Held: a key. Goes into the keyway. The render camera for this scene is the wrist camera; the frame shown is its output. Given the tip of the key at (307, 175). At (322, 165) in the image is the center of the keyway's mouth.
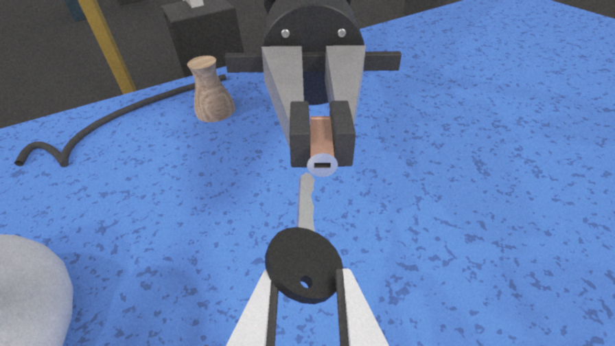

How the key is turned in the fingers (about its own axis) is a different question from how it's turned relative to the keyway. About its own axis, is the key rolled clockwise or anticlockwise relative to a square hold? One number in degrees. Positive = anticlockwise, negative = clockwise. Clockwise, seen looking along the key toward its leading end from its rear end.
-23
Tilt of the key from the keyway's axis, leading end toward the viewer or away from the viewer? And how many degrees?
0°
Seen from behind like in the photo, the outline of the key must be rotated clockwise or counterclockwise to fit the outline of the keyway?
counterclockwise
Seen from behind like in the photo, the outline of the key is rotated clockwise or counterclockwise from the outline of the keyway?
clockwise
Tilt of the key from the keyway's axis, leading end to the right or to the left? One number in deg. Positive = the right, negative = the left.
1
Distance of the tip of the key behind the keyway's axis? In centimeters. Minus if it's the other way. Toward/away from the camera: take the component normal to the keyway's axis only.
0.29
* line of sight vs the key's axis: 41°
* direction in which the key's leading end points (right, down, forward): [0.02, -0.65, 0.76]
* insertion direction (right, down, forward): [0.00, -0.65, 0.76]
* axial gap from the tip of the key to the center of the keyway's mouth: 0.26 cm
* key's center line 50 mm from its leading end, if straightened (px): (307, 283)
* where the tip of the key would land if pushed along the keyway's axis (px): (307, 171)
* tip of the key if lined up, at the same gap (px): (322, 169)
